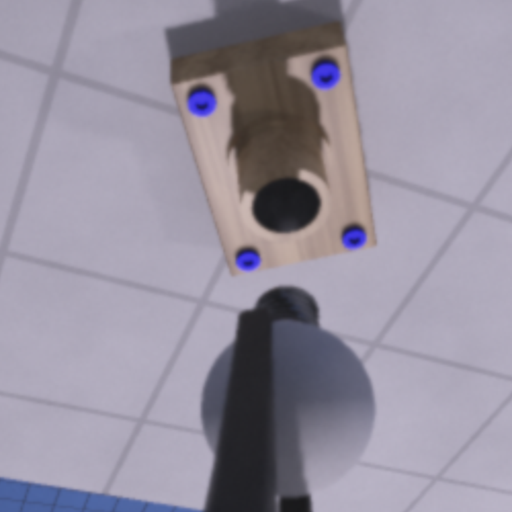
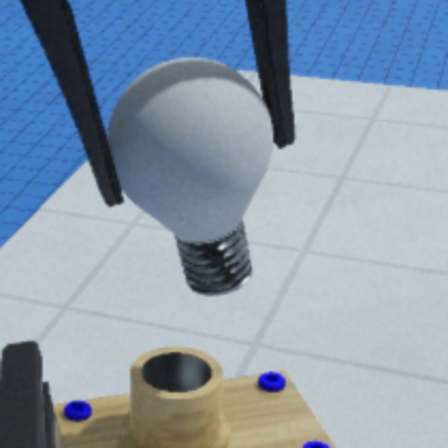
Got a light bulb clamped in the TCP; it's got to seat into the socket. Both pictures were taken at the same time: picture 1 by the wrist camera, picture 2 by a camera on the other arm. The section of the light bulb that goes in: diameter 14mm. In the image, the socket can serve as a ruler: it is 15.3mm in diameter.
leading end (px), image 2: [219, 277]
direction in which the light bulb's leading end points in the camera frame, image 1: [0.00, -0.55, 0.84]
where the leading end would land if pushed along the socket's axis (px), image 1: [275, 235]
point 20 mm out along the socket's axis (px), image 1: [296, 267]
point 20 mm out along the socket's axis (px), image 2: [177, 291]
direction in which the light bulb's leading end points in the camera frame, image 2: [0.27, 0.78, 0.56]
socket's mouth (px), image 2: [176, 371]

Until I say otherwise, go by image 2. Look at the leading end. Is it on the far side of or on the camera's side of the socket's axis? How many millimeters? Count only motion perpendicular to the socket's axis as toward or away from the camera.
1.5 mm to the camera's side
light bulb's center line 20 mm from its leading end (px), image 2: [201, 194]
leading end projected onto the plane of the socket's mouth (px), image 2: [215, 377]
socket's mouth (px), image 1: [286, 206]
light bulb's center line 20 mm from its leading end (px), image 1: [287, 369]

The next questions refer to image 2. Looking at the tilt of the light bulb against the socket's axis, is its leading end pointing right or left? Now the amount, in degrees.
12 degrees right

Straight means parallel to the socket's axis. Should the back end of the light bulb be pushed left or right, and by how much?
Right, 12°
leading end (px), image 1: [286, 312]

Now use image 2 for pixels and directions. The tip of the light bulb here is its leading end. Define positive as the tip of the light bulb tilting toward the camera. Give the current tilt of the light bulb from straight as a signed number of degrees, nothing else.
-7

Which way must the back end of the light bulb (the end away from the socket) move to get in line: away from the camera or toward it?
Away from the camera
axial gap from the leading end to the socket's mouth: 24.6 mm
